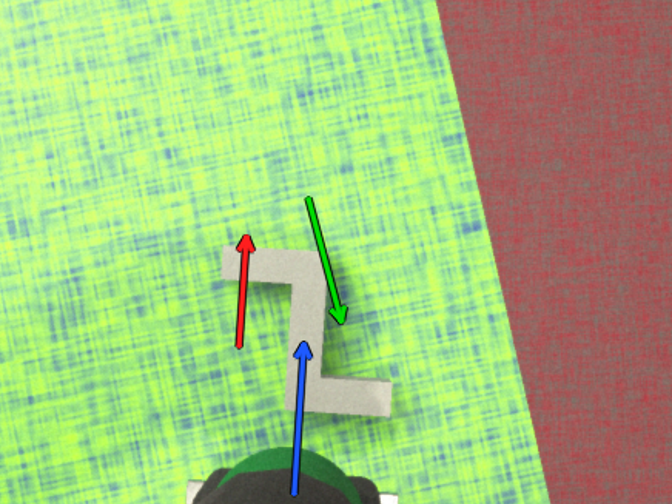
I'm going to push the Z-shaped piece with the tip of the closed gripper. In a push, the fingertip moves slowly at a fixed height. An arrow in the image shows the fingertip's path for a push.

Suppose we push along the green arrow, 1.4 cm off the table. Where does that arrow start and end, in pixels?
From [308, 198] to [341, 321]

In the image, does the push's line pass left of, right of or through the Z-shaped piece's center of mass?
Right of it

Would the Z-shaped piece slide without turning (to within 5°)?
No.
